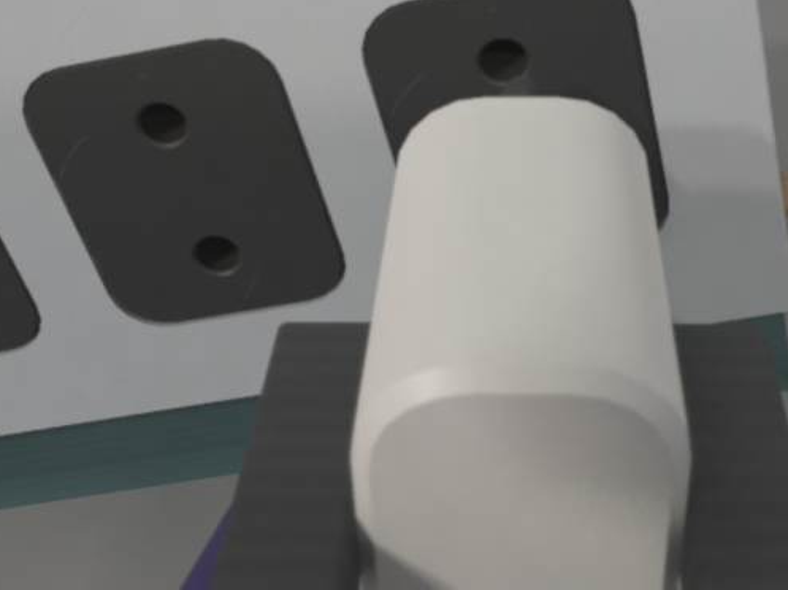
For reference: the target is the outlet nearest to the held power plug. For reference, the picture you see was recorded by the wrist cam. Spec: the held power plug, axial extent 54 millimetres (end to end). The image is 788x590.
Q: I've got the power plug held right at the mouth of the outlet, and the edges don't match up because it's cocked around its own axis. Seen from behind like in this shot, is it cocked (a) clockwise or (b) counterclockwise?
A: a

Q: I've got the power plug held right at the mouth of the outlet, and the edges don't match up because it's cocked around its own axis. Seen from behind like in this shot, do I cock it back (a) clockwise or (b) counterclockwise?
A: b

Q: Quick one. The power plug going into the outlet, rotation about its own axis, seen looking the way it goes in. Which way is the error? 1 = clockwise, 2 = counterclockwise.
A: 1
